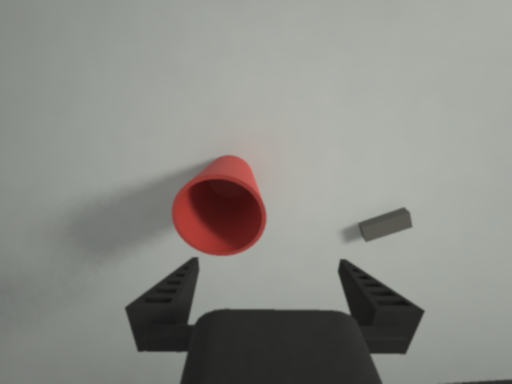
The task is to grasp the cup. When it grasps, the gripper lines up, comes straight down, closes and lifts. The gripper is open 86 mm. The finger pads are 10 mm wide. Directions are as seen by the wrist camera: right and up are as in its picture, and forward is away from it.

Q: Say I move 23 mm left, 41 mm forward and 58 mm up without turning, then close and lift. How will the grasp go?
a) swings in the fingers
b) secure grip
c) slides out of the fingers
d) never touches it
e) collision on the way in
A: c

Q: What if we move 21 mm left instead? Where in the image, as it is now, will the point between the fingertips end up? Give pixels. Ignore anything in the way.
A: (235, 264)

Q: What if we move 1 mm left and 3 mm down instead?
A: (267, 269)

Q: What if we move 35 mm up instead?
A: (269, 206)

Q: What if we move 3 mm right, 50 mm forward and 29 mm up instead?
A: (269, 210)

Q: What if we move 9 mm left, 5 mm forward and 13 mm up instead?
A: (255, 240)

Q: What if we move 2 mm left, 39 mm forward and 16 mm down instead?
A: (263, 270)

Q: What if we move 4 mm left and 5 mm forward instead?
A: (263, 262)

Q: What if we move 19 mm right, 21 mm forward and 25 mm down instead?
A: (295, 290)
